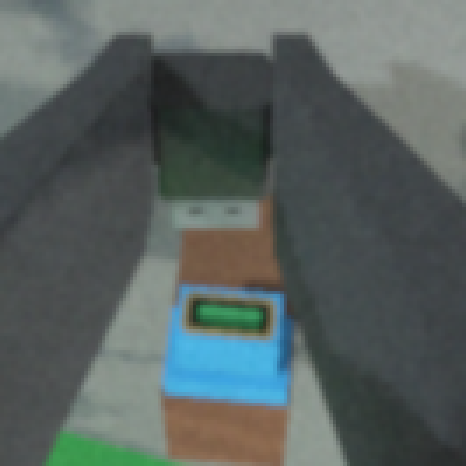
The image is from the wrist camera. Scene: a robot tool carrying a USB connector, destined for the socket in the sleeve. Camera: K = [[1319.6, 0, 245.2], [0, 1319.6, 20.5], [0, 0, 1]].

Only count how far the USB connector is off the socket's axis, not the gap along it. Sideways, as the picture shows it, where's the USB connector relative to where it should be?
Too far left

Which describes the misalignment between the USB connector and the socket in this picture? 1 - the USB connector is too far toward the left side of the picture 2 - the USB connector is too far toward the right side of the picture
1

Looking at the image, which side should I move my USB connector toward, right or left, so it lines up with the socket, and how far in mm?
Right, 1.9 mm

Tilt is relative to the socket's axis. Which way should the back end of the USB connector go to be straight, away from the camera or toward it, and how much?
Away from the camera, 2.4 degrees.

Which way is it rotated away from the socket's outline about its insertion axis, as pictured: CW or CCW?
CCW

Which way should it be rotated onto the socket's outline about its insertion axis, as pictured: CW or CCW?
CW

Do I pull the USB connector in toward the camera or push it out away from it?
Pull it in toward the camera, 6.3 mm.

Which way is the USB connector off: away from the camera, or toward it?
away

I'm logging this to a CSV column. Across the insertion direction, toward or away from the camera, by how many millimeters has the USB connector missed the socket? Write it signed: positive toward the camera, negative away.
-6.3
